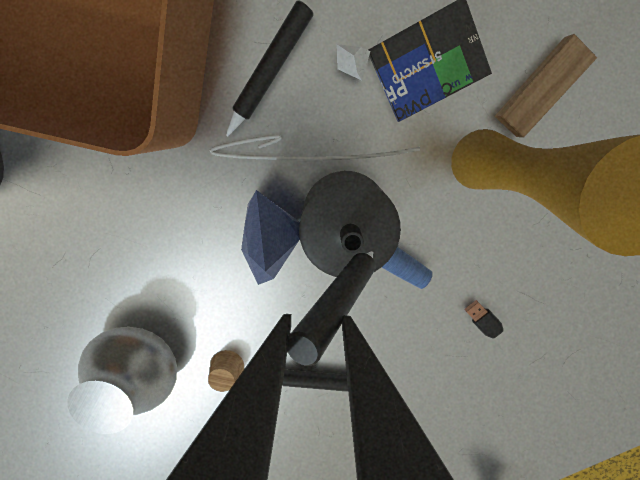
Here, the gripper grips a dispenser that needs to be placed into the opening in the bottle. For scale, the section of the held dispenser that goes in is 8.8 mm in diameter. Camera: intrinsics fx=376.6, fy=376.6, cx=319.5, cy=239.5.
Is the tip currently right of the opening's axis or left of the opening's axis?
right
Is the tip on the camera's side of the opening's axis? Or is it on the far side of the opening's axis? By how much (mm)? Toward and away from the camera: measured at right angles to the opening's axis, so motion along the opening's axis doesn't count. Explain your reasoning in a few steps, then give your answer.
Tip at [371, 252], opening at [352, 242]
Gap along the axis ≈ 2.4 mm
Pushed straight in, it lands at [371, 251]
Its miss has a component of 13.7 px away from the camera
Scale that way ≈ 1.7 px/mm
Offset = 13.7 / 1.7 = 8.1 mm
Final answer: far side, 8.1 mm
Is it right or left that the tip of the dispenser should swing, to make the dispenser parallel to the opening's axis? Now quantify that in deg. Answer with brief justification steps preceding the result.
Tip at [371, 252]
50 mm back along its center line: [343, 292]
If it were straight, that would be at [386, 291]
The difference has a component of 41.4 px left
At about 2.32 px/mm, that's 41.4 / 2.32 = 17.8 mm
Its rear end leans asin(17.8 / 50) = 21° that way, so its tip points right
Final answer: left, 21°
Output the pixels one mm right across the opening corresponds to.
1.8
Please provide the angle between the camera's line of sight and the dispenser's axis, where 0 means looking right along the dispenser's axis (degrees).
25°
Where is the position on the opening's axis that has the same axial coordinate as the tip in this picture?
[353, 244]
